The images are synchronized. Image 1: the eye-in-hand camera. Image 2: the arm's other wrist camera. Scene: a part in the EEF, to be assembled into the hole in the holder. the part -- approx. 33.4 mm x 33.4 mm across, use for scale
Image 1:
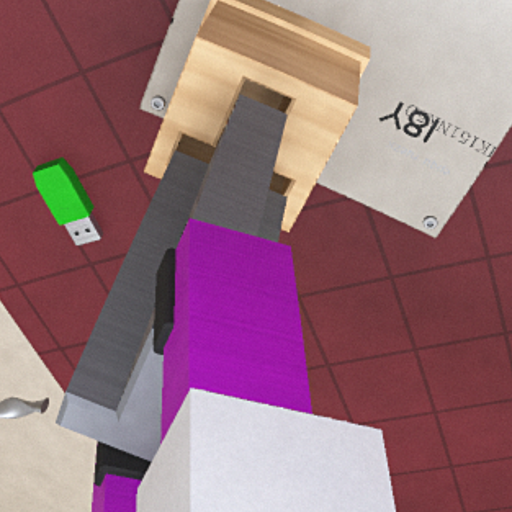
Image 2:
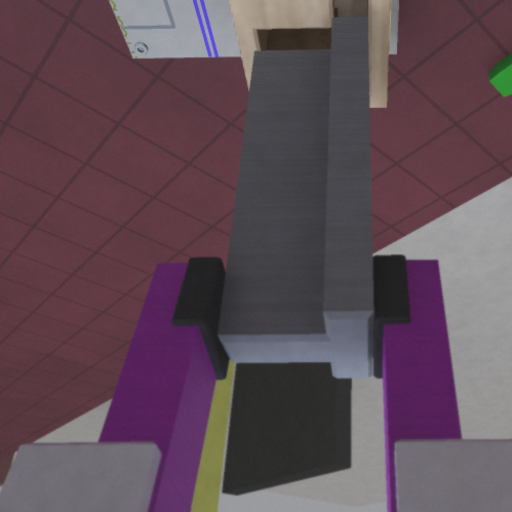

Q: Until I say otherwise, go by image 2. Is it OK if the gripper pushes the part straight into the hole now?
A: Yes. It's lined up and straight, so guide it straight in.
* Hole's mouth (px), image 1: (245, 139)
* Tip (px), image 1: (241, 152)
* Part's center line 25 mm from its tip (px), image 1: (225, 200)
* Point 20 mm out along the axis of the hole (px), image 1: (233, 175)
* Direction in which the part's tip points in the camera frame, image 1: [0.19, -0.69, 0.70]
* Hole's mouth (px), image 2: (314, 50)
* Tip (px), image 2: (313, 66)
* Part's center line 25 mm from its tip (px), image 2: (310, 125)
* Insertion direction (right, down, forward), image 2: [0.00, -0.87, 0.49]
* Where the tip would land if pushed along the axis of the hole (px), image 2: (314, 50)
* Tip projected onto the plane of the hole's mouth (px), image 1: (245, 139)
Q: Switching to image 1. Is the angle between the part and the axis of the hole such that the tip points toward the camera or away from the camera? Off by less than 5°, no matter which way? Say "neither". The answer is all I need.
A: neither
